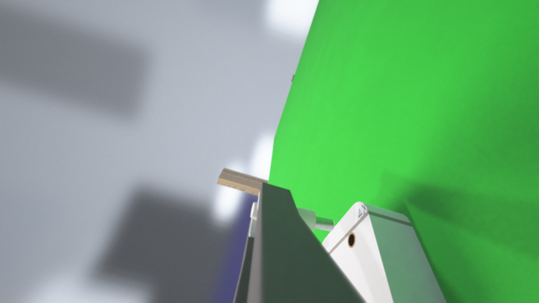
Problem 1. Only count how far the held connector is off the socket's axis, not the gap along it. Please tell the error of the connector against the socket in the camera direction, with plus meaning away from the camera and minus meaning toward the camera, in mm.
+1 mm

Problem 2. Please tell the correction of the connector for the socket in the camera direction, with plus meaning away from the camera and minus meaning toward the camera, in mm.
-1 mm

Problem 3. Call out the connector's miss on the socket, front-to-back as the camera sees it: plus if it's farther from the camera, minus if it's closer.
+1 mm

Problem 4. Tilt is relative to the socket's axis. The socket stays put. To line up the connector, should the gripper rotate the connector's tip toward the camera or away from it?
Rotate the tip 4° toward the camera.

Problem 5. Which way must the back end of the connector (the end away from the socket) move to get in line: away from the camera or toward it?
Away from the camera

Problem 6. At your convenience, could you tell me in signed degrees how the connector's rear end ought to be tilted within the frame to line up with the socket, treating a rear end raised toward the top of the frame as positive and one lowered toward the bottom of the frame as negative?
+4°

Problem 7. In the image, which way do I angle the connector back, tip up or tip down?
Tip down

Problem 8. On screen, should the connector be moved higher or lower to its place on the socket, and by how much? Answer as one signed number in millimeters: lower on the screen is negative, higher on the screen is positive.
-4 mm
